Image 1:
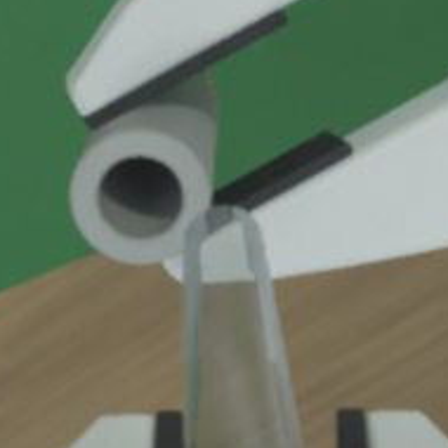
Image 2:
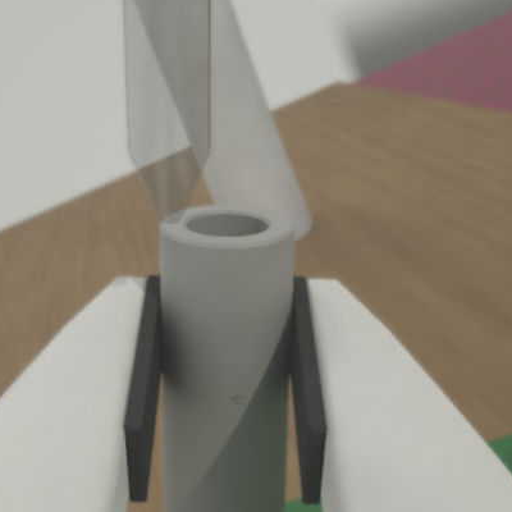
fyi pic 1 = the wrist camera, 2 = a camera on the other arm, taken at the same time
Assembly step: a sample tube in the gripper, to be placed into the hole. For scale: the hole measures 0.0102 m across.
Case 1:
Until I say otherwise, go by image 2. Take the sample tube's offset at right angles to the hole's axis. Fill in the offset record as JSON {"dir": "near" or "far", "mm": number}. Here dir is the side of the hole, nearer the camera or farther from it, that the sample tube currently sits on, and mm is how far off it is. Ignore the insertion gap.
{"dir": "near", "mm": 7}

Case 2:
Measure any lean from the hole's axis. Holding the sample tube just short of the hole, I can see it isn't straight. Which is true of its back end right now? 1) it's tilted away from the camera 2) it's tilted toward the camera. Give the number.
2

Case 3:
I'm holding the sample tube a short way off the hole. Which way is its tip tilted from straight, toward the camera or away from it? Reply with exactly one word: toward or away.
away
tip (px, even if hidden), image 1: (221, 224)
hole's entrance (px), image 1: (140, 198)
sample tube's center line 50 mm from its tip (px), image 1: (237, 386)
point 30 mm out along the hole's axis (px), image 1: (119, 284)
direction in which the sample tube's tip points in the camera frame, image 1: [-0.03, -0.31, 0.95]
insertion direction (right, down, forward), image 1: [0.01, -0.34, 0.94]
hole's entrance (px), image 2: (227, 222)
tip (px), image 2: (170, 220)
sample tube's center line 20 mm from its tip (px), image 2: (167, 42)
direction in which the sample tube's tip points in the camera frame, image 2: [-0.01, 0.94, 0.34]
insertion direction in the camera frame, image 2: [-0.01, 0.96, 0.30]
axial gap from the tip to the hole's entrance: 3 mm
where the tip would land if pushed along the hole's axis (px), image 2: (170, 242)
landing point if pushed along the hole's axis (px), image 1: (222, 218)

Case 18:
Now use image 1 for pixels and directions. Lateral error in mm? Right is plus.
10 mm

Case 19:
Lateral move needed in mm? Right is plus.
-10 mm

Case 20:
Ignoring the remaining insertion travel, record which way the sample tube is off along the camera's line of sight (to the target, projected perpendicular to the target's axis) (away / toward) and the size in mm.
Away, 1 mm

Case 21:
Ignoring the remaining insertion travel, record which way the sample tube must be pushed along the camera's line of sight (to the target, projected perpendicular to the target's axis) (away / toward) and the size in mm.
Toward, 1 mm
